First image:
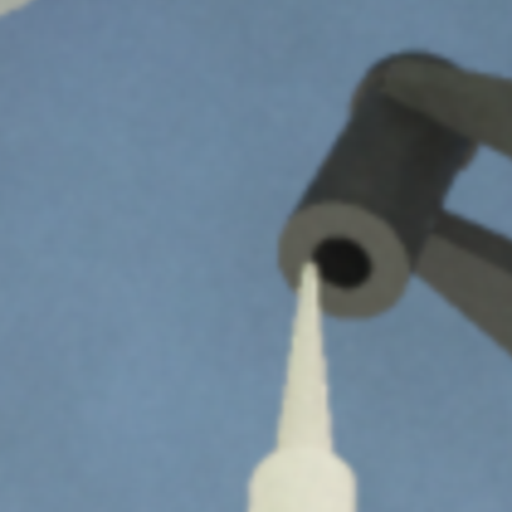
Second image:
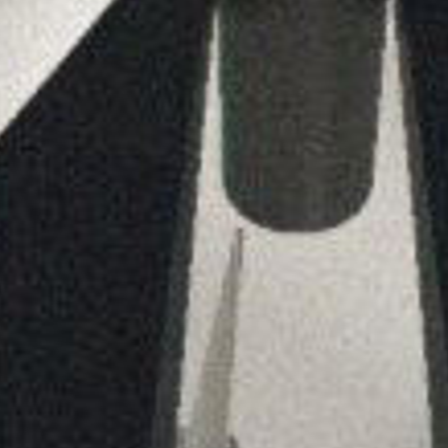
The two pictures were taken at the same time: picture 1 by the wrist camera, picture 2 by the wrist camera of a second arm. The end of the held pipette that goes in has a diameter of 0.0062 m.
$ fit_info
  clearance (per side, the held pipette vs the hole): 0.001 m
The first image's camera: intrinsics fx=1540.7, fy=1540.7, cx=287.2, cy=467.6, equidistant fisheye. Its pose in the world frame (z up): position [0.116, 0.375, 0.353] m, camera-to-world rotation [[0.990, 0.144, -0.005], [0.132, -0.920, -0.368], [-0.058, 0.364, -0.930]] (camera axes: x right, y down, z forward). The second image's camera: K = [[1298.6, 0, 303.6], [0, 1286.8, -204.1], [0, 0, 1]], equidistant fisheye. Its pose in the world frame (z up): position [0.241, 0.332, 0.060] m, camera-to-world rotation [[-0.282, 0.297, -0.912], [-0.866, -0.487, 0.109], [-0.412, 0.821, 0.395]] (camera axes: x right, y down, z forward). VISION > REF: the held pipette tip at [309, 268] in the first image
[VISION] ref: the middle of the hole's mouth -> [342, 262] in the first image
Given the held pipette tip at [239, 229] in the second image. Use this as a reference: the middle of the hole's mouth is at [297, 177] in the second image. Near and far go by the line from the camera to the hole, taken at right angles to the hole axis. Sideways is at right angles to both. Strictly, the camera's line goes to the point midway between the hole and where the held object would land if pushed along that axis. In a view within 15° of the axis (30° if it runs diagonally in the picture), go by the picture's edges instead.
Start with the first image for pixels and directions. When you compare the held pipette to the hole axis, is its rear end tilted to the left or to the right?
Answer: right
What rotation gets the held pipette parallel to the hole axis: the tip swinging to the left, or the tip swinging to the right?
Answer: right
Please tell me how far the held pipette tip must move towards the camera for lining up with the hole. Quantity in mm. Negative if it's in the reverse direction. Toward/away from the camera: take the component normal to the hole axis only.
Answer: -7.1
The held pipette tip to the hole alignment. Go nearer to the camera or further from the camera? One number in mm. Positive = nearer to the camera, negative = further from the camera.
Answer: -7.1
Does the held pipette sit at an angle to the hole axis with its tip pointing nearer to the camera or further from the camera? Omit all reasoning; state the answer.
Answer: further
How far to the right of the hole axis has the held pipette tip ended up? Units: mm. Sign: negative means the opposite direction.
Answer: -3.3
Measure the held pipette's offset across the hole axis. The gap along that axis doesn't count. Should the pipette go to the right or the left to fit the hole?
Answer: It should go to the right.
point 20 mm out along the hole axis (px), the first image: [297, 348]
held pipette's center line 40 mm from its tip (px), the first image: [303, 480]
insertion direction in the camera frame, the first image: [0.30, -0.62, 0.73]
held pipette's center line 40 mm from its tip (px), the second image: [205, 442]
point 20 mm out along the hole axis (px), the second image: [294, 279]
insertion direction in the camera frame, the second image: [0.02, -0.86, -0.51]
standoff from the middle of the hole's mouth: 14.0 mm
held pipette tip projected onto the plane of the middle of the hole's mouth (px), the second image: [238, 156]
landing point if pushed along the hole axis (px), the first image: [340, 211]
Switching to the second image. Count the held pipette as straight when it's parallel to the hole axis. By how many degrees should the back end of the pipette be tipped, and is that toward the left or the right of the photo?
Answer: 7°, toward the right.
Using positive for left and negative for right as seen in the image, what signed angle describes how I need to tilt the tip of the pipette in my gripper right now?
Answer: 7°
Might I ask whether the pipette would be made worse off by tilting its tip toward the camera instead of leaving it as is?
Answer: No
